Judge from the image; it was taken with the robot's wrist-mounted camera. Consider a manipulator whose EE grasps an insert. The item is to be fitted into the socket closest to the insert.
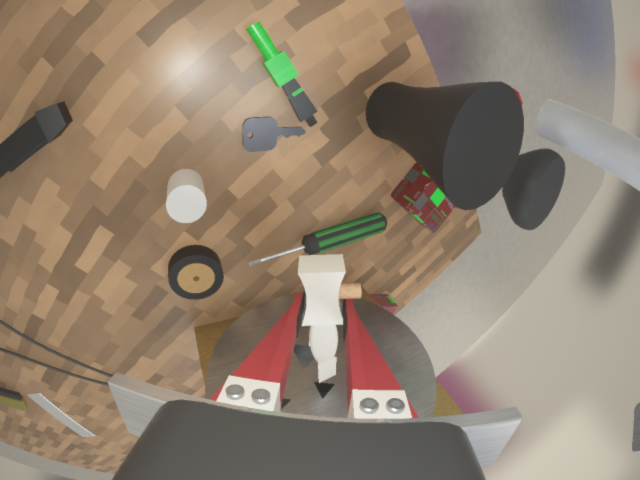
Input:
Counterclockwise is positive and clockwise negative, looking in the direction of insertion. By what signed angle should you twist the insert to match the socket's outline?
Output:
+23°

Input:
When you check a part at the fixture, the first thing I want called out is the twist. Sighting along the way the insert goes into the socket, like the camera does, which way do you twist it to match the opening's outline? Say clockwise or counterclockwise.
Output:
counterclockwise

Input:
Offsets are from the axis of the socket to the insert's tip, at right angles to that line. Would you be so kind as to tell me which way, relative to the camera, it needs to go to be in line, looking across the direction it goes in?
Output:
Toward the camera

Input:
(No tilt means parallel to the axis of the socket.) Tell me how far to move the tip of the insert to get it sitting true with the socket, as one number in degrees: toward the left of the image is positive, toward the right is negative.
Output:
5°

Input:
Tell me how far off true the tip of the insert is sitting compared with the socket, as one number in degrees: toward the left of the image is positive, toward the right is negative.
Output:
-5°

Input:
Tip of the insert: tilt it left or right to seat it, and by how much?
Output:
Left by 5°

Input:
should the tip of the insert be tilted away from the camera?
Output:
yes

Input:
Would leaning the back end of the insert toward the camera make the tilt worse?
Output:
No
